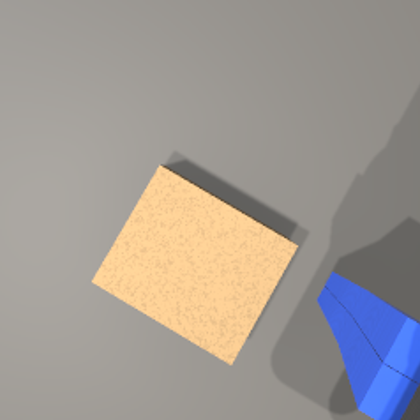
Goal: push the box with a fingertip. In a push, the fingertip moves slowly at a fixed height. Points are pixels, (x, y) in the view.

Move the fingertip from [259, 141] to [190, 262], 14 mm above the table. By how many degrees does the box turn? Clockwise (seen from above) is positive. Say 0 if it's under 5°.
0
